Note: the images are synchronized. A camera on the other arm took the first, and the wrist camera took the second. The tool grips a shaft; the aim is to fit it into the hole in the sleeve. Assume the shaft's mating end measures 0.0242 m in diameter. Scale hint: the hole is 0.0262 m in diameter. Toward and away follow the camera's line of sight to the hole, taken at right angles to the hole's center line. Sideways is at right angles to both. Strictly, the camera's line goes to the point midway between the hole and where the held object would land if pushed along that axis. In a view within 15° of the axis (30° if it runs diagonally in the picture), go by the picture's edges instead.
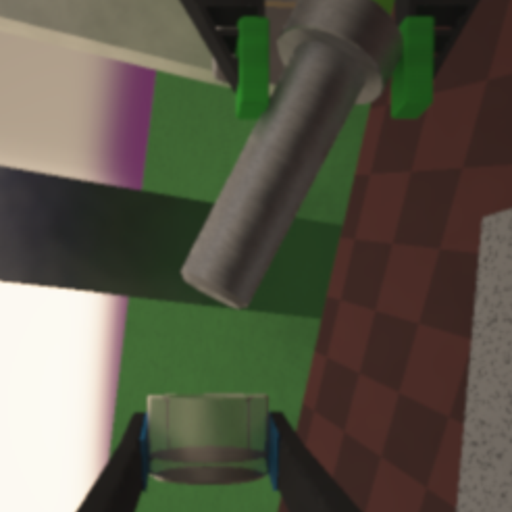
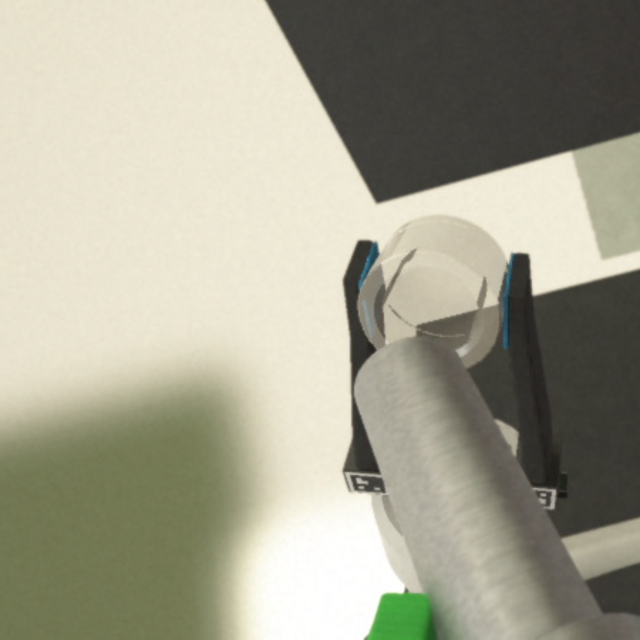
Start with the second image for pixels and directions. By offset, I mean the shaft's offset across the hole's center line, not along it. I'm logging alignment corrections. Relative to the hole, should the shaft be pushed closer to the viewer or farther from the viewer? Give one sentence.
It should be pushed farther from the viewer.
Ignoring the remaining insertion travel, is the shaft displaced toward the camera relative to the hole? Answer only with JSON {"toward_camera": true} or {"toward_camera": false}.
{"toward_camera": true}
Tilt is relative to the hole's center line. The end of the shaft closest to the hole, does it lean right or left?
It leans left.
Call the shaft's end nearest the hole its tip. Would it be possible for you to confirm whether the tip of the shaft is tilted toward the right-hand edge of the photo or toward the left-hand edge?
It is tilted toward the left-hand edge.
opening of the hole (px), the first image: [207, 395]
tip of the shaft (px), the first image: [211, 294]
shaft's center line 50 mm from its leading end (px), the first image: [287, 148]
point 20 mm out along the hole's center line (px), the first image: [207, 332]
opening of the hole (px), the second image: [429, 316]
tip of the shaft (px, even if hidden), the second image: [407, 375]
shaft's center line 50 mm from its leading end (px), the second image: [487, 552]
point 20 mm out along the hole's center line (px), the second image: [412, 359]
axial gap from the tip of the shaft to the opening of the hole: 32 mm
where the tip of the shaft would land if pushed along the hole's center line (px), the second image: [435, 302]
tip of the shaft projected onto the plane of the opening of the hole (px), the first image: [212, 395]
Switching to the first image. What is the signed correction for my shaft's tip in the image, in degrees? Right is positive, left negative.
28°
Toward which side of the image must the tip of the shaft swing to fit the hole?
Right
